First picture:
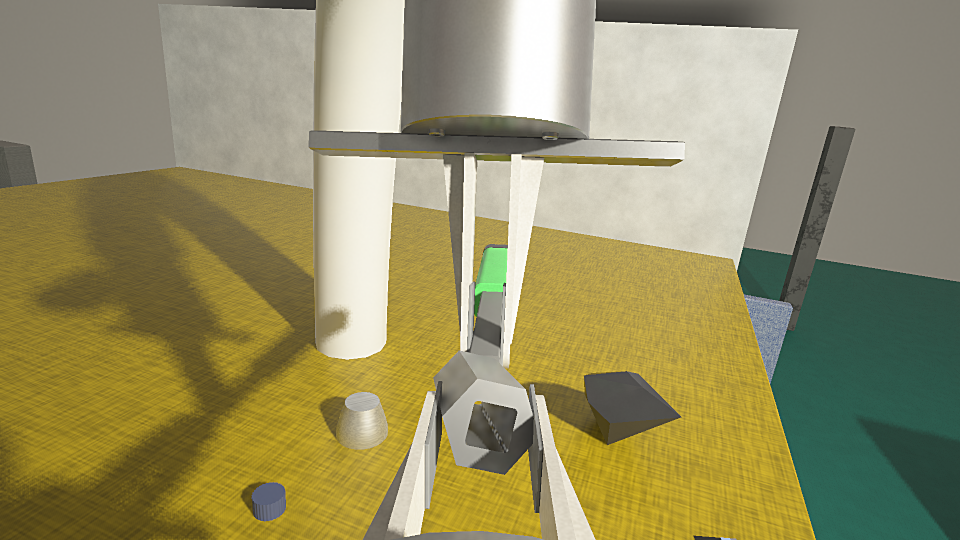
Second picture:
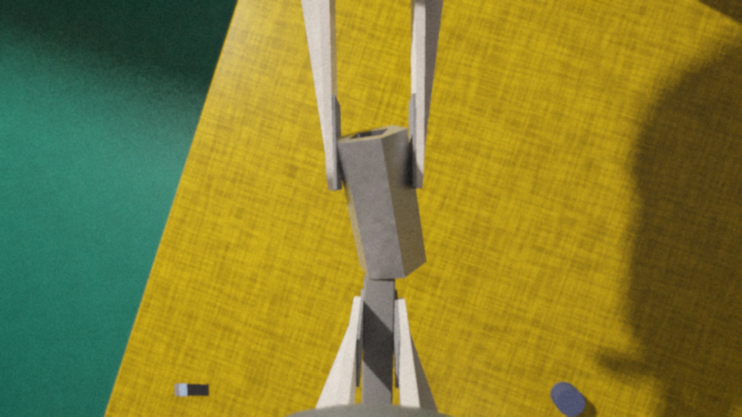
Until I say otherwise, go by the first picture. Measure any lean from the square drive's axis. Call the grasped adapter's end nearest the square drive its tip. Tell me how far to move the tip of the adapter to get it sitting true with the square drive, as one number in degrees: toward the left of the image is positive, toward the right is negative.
-9.1°

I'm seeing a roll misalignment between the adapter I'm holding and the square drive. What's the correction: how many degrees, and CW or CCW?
13.1° CCW

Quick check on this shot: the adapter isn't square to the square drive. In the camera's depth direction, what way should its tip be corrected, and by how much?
Toward the camera, 16.2°

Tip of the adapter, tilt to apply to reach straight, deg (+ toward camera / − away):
16.2°

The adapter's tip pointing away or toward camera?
away

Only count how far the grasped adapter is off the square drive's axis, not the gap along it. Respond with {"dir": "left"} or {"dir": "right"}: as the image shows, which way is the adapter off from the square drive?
{"dir": "left"}

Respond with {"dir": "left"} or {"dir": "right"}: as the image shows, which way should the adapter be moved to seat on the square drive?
{"dir": "right"}

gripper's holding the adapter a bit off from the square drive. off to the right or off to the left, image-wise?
to the left

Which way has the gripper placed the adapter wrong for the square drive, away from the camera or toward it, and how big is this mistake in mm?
Away from the camera, 4 mm.
